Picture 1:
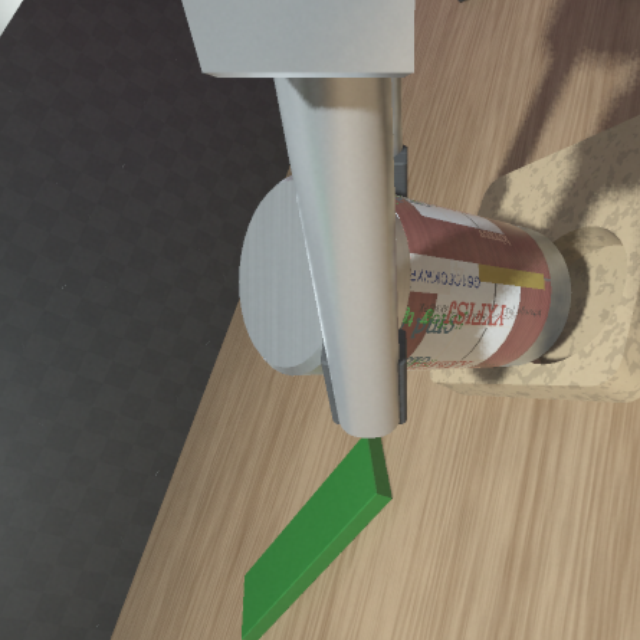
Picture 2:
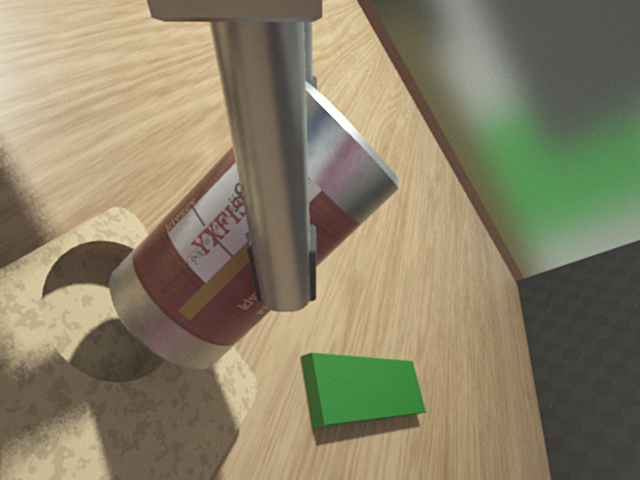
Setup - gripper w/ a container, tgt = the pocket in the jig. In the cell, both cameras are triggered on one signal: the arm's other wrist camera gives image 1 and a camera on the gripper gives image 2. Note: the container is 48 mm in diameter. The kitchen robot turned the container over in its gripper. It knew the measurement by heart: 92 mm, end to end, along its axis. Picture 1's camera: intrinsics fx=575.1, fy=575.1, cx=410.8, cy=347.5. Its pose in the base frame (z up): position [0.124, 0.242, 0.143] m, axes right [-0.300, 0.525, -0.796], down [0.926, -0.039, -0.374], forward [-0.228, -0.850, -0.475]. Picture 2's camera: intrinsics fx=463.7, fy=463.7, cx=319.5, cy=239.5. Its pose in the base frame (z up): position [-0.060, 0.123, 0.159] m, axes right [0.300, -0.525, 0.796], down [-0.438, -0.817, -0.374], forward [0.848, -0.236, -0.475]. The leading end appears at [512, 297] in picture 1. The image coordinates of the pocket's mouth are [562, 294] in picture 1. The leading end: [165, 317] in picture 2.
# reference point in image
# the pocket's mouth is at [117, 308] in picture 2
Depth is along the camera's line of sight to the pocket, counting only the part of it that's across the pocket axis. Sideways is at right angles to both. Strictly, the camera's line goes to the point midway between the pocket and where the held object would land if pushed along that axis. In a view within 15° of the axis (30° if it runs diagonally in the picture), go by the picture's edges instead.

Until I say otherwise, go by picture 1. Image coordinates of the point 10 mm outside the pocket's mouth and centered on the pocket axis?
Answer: [541, 281]
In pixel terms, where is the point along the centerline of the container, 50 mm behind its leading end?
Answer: [410, 287]
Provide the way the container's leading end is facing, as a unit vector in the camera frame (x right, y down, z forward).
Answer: [0.71, 0.00, 0.70]
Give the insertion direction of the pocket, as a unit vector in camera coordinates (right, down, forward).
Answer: [0.80, 0.37, 0.47]
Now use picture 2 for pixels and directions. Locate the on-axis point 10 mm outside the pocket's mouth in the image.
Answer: [135, 299]
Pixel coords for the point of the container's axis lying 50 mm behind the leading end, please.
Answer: [262, 220]
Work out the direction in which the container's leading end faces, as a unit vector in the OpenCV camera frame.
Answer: [-0.71, 0.68, 0.16]
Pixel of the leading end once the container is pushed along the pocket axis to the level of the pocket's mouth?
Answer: [146, 326]
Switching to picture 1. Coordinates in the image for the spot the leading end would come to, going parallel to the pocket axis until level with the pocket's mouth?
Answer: [533, 310]
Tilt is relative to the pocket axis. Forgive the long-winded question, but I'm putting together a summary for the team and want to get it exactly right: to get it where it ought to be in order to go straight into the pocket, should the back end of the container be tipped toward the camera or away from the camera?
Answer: Away
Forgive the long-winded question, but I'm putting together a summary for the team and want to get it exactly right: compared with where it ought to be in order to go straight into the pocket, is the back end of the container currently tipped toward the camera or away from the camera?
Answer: Toward
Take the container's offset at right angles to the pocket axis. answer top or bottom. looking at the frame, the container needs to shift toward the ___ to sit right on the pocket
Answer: top
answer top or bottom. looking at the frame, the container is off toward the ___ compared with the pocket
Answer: bottom
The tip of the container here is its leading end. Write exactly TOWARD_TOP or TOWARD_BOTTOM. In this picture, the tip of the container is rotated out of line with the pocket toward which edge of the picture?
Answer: TOWARD_TOP
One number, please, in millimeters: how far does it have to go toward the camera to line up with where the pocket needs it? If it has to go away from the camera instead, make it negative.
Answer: +8.5 mm
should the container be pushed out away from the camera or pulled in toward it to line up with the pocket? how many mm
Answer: pulled in toward the camera, 8.5 mm
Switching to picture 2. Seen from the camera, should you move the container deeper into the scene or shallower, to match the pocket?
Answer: Shallower
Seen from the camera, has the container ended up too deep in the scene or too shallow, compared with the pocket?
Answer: Too deep
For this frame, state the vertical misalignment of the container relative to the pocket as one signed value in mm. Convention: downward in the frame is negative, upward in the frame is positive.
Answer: -10.5 mm
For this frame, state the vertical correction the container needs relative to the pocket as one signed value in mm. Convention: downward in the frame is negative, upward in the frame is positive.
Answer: +10.5 mm
